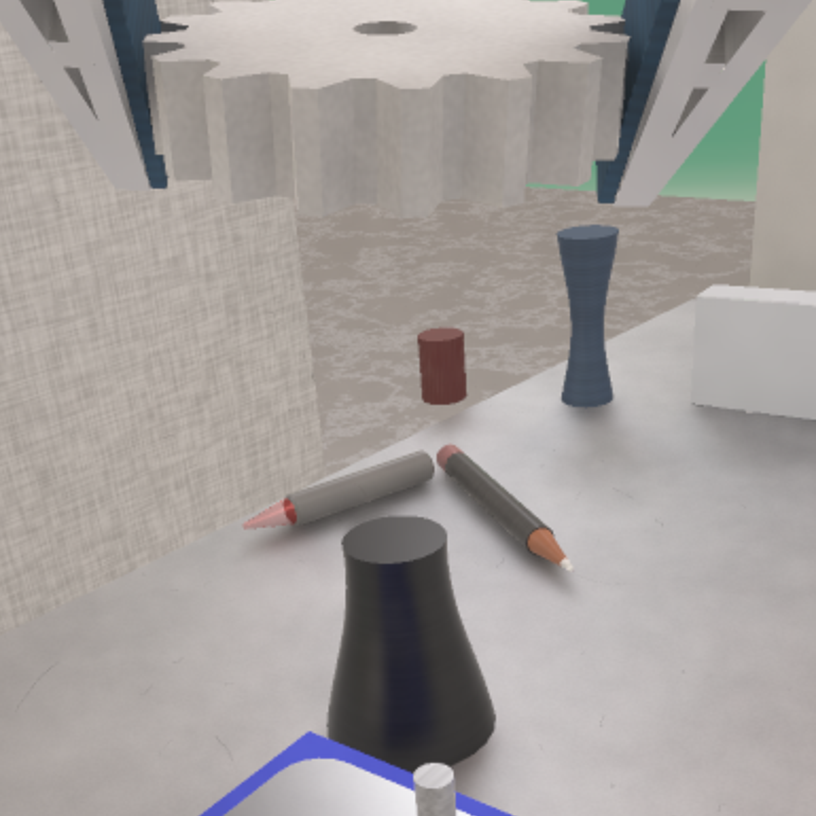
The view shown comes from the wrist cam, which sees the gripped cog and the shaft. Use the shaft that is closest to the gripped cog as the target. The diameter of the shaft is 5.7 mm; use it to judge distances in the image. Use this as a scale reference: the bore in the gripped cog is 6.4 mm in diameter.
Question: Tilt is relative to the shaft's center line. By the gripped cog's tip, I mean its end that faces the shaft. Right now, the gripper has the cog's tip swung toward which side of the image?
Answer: Left

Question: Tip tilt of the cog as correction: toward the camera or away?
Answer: As correction, the tip should be tilted 8° toward the camera.

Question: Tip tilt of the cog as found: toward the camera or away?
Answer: As found, the tip is tilted 8° away from the camera.
